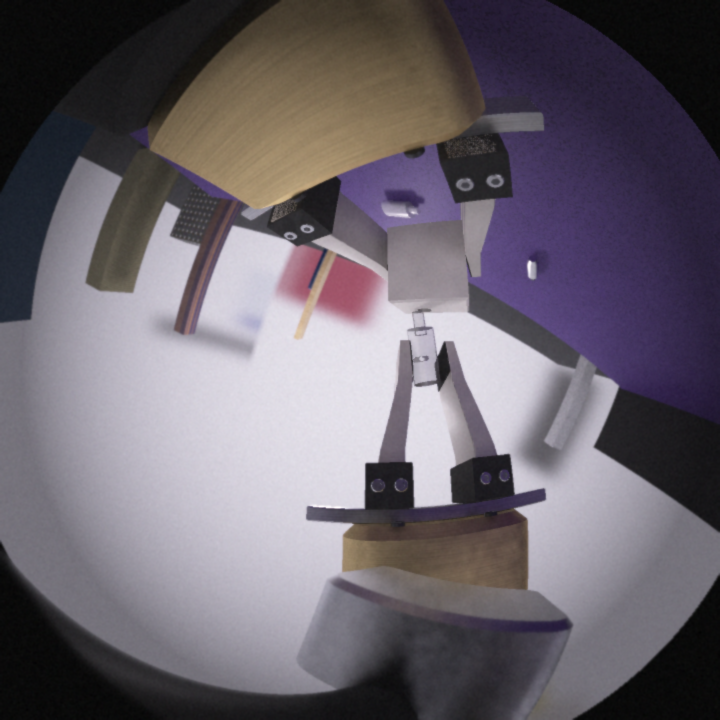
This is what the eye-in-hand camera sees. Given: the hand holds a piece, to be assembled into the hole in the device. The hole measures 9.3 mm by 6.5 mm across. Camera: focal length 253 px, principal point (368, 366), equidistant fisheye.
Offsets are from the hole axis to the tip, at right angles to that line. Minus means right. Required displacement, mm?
-4 mm

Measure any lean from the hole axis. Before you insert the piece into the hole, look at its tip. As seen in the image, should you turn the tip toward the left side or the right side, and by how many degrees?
The right side, 8 degrees

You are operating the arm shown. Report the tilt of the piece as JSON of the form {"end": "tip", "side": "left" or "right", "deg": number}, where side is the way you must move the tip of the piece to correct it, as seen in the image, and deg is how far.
{"end": "tip", "side": "right", "deg": 8}
